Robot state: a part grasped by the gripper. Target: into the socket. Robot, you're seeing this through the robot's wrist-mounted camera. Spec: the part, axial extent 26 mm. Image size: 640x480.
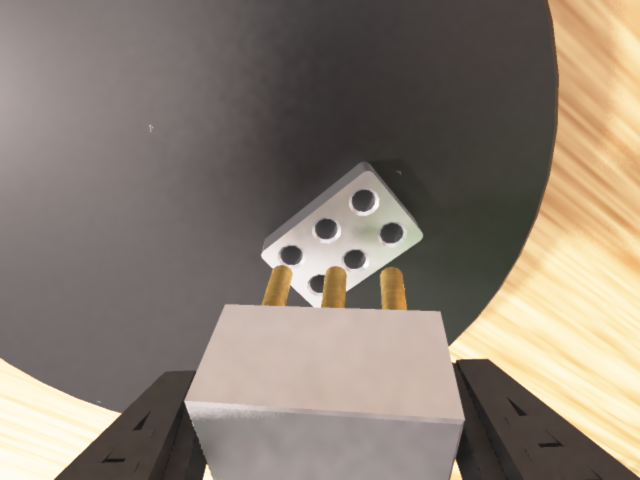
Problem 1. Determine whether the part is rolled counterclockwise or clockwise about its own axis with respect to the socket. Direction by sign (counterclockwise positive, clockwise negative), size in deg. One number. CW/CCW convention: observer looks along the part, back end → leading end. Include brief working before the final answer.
Across its leading end, its midline runs from (278, 293) to (397, 297)
Matched to the socket, that would run from (292, 320) to (386, 267)
So it's rolled about 38° clockwise
So: -38
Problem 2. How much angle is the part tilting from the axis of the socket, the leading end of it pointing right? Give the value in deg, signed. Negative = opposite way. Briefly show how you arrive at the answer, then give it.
Leading end at (336, 295)
20 mm back along its center line: (326, 412)
If it were straight, that would be at (348, 403)
The difference has a component of 23.2 px left
At about 9.08 px/mm, that's 23.2 / 9.08 = 2.6 mm
Its back end leans asin(2.6 / 20) = 7° that way, so its leading end points right
So: 7
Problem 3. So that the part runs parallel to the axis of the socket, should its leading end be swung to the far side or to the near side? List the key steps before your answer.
If it were straight, the part would be seen about 36° from end-on
It's seen about 41° from end-on
Its back end leans 41 - 36 = 5° to the far side, so its leading end points to the near side
So: far side
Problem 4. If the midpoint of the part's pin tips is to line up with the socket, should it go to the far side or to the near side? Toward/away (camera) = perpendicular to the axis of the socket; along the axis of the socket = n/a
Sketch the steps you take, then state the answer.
Leading end at (336, 295), socket at (341, 246)
Gap along the axis ≈ 11.3 mm
Pushed straight in, it lands at (332, 258)
Its miss has a component of 11.0 px to the far side
Scale that way ≈ 4.96 px/mm
Offset = 11.0 / 4.96 = 2.2 mm
So: near side
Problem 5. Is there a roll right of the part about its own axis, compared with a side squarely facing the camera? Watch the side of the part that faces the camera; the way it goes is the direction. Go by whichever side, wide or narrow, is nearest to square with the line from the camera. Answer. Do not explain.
no
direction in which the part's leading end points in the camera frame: [0.12, -0.54, 0.83]
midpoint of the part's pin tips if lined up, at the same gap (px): (346, 282)
